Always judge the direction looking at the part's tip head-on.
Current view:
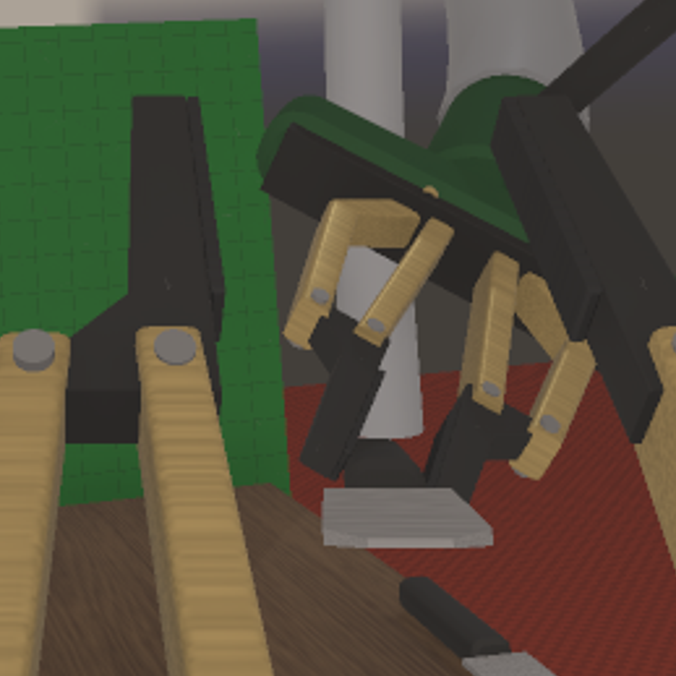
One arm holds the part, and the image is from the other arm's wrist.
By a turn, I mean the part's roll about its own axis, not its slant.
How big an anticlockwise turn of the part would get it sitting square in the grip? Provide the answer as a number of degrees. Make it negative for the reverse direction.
-31
